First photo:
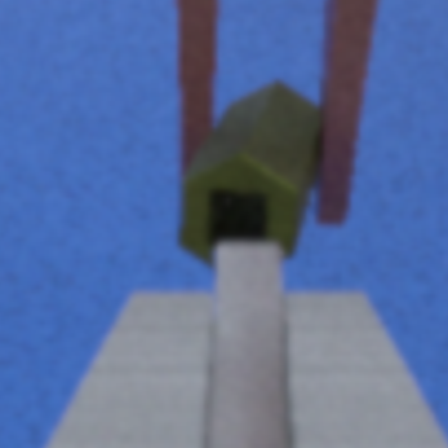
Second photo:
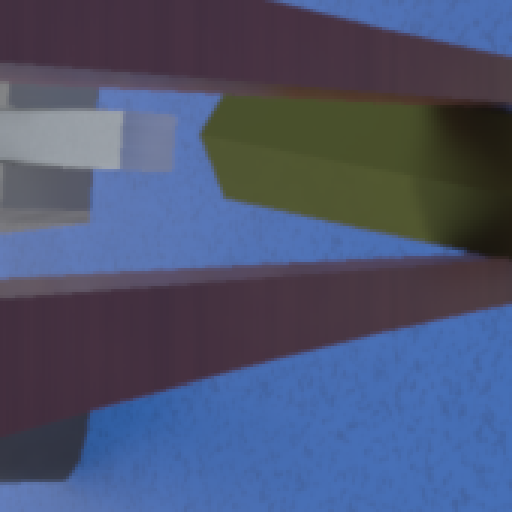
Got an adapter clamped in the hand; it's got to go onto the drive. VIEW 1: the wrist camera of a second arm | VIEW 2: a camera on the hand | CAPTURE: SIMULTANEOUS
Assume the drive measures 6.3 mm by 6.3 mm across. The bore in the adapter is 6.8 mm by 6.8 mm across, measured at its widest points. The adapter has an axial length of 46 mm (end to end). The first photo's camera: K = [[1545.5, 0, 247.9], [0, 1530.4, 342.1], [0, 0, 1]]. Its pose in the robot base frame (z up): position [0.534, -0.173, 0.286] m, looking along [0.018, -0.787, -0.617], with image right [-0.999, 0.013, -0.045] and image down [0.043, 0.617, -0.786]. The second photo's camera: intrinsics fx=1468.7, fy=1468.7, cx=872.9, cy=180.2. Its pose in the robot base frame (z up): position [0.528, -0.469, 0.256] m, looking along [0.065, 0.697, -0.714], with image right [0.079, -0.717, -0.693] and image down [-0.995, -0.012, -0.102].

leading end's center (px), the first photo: (237,219)
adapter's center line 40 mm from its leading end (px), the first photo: (271,142)
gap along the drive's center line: 17.8 mm
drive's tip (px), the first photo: (248,274)
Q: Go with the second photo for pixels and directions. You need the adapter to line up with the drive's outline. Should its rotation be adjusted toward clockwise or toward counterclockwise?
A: It should be adjusted toward clockwise.
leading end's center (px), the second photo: (258,135)
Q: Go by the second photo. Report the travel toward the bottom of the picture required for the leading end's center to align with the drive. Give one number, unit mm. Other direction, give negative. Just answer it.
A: 1.2
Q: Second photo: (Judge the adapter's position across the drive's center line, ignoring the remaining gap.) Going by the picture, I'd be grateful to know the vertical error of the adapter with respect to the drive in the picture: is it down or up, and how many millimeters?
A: Up, 1.2 mm
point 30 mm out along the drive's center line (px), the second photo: (341,150)
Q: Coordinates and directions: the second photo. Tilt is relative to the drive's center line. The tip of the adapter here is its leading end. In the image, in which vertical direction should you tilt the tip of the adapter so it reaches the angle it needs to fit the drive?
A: Down
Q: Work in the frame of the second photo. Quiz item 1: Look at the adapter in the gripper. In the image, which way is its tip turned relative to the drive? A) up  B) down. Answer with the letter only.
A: A
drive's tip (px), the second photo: (148,142)
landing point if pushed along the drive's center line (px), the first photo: (236,273)
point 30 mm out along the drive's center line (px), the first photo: (248,188)
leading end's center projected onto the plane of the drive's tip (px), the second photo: (148,131)
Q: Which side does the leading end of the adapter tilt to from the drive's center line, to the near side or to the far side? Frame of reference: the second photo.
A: near side
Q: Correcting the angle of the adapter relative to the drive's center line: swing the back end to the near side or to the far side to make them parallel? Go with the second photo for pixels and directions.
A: near side
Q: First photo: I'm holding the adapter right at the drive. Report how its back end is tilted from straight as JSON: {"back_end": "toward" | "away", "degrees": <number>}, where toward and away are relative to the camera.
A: {"back_end": "away", "degrees": 2}
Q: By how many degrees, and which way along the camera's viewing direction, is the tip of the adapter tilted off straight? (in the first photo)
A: 2° toward the camera
